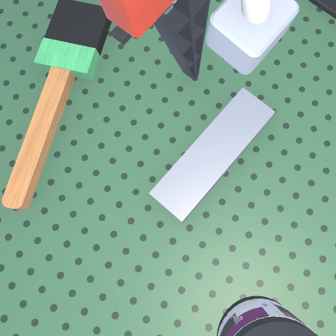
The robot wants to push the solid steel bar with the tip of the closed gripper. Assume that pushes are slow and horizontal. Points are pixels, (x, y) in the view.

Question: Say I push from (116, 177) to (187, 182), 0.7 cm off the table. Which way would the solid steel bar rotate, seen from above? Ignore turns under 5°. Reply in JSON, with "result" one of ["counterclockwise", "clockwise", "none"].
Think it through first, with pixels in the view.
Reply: In the view, it goes mostly right.
The center of mass is at (213, 153).
The push's line passes below the center of mass.
Pushing right, below the center of mass, turns it counterclockwise.
Answer: {"result": "counterclockwise"}
